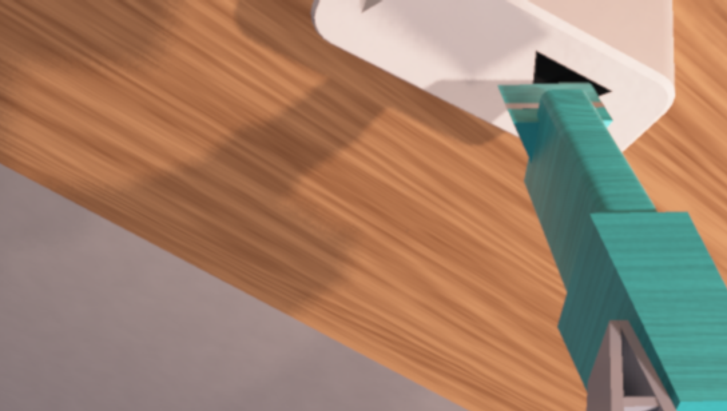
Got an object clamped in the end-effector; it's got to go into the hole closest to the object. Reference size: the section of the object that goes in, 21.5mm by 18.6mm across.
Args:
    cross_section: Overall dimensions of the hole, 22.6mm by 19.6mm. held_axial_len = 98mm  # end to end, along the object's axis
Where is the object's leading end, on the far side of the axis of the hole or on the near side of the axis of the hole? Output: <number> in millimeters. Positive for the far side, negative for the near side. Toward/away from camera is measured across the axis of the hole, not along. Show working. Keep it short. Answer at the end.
Leading end at (537, 107), hole at (558, 89)
Gap along the axis ≈ 14.5 mm
Pushed straight in, it lands at (542, 69)
Its miss has a component of 20.2 px to the near side
Scale that way ≈ 3.39 px/mm
Offset = 20.2 / 3.39 = 6.0 mm
Final answer: -6.0
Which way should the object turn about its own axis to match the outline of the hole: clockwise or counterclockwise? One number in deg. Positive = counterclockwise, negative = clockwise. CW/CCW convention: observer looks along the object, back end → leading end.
-23
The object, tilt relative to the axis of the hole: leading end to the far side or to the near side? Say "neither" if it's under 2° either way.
far side
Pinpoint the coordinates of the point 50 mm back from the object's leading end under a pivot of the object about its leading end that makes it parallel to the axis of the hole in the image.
(516, 273)
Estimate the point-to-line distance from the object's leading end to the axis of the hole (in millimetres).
7.4 mm
